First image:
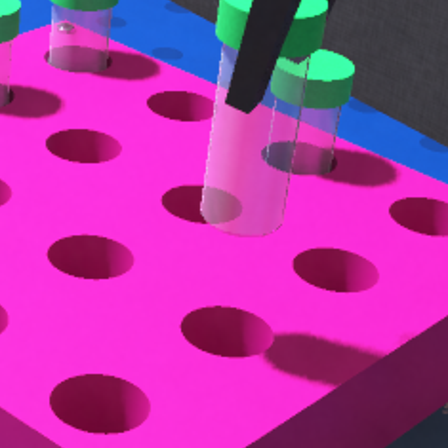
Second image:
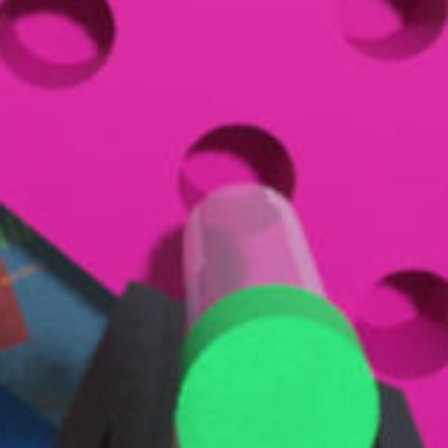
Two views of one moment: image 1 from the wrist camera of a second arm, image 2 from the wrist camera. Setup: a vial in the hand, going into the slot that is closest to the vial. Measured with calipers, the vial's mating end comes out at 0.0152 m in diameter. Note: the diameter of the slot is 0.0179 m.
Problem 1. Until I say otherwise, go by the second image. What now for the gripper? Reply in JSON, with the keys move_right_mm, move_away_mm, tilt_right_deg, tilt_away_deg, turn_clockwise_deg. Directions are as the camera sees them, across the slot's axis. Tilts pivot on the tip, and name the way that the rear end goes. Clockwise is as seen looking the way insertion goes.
{"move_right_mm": 0.9, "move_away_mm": 0.8, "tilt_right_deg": 0, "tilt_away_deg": 0, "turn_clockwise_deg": 0}
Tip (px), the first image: (241, 219)
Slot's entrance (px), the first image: (227, 331)
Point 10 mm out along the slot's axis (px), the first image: (233, 287)
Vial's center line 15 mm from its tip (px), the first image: (252, 145)
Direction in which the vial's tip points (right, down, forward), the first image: [-0.07, 0.87, 0.48]
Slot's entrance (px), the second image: (237, 181)
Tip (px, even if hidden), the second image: (242, 238)
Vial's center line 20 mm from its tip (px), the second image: (255, 304)
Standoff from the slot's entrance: 25.3 mm
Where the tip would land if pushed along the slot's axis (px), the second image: (230, 177)
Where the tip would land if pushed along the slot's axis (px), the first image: (224, 333)

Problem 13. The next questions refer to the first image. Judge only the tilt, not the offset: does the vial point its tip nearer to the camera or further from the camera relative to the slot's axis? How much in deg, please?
0°
